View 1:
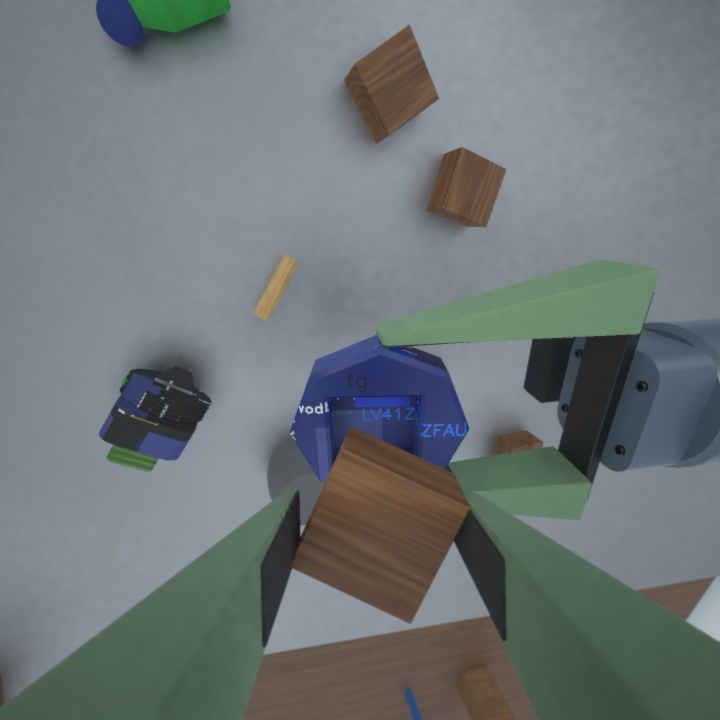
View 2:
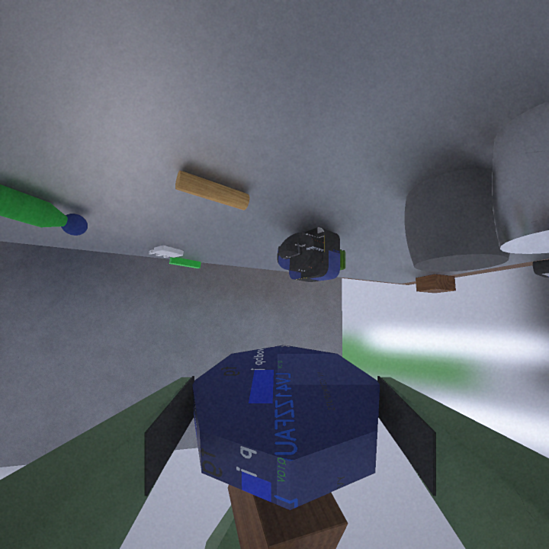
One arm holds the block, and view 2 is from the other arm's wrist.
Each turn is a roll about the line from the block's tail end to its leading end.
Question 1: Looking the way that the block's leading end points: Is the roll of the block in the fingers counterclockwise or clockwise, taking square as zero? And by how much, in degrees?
clockwise, 25 degrees
